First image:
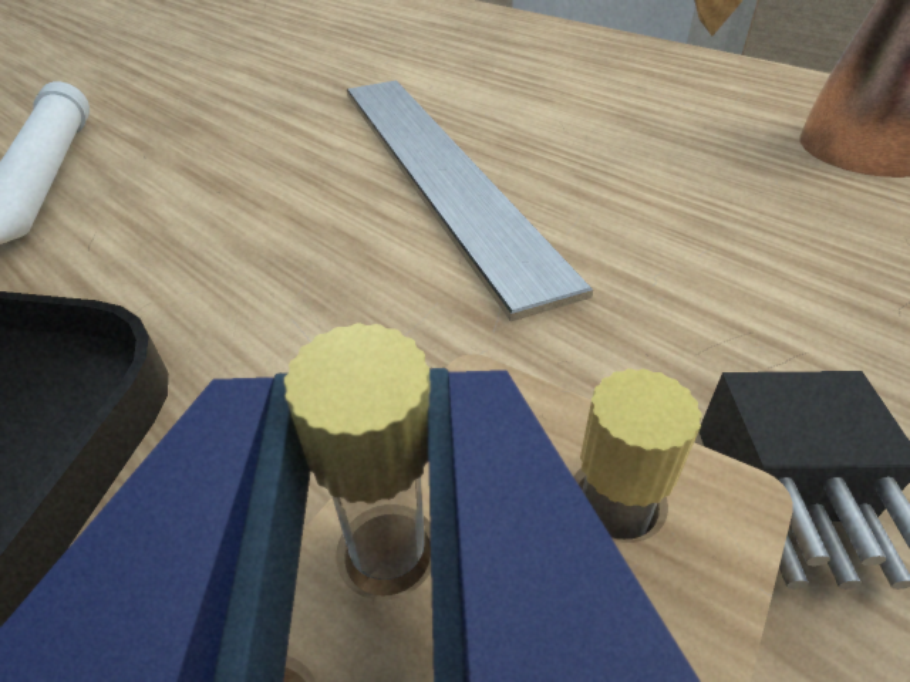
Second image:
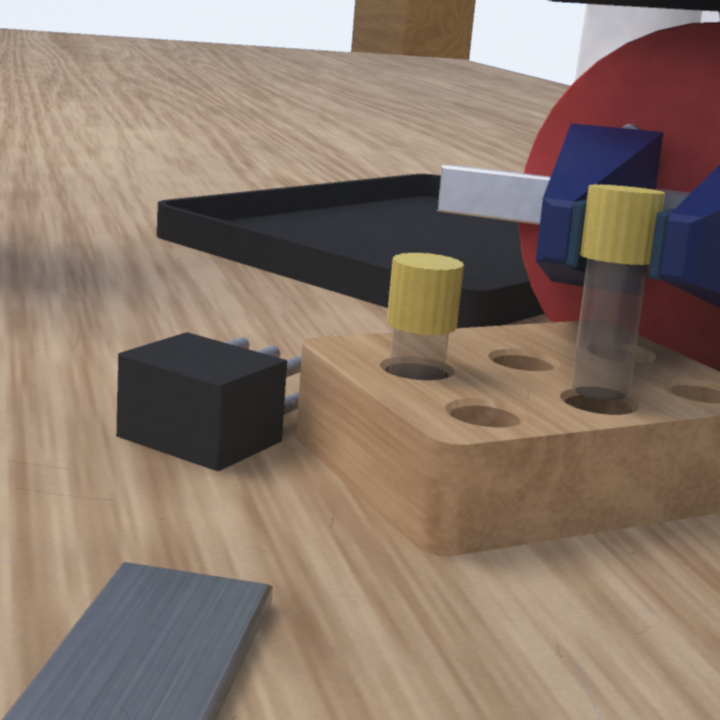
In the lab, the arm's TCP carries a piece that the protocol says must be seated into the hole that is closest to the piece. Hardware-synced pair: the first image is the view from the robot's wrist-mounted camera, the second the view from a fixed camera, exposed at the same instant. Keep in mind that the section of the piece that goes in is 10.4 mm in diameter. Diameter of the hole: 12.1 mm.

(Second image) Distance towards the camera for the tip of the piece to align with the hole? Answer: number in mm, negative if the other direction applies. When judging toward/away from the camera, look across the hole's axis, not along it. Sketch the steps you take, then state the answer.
The second image: tip at (599, 393), hole at (599, 401)
The first image: tip at (387, 544), hole at (387, 549)
Let g be the gap along the axis, d the offset away from the second image's camera, and s the offset to the right in the second image
s ≈ -0.1 mm
In the second image it looks 1.4 mm out along the axis: 0.95 g + 0.31 d = 1.4
In the first image it looks 0.6 mm out along the axis: 0.47 g - 0.88 d - 0.01 s = 0.6
Solving: g = 1.4 mm, d = 0.1 mm
=> 0.1
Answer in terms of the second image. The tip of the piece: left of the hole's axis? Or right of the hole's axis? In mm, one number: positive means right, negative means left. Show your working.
Tip at (599, 393), hole at (599, 401)
Gap along the axis ≈ 1.5 mm
Pushed straight in, it lands at (598, 400)
Its miss has a component of 0.7 px left
Scale that way ≈ 5.67 px/mm
Offset = 0.7 / 5.67 = 0.1 mm
=> -0.1
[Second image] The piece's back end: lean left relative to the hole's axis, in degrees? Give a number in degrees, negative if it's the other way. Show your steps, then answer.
Tip at (599, 393)
30 mm back along its center line: (621, 226)
If it were straight, that would be at (625, 229)
The difference has a component of 3.6 px left
At about 5.9 px/mm, that's 3.6 / 5.9 = 0.6 mm
Its back end leans asin(0.6 / 30) = 1° that way, so its tip points right
=> 1
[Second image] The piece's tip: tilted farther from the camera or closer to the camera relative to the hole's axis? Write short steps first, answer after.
If it were straight, the piece would be seen about 72° from end-on
It's seen about 77° from end-on
Its back end leans 77 - 72 = 5° farther from the camera, so its tip points closer to the camera
=> closer
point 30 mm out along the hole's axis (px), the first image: (355, 409)
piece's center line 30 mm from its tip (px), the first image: (364, 416)
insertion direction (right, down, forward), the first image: [0.03, 0.72, 0.69]
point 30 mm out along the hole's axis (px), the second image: (624, 237)
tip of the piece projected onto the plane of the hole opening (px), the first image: (388, 549)
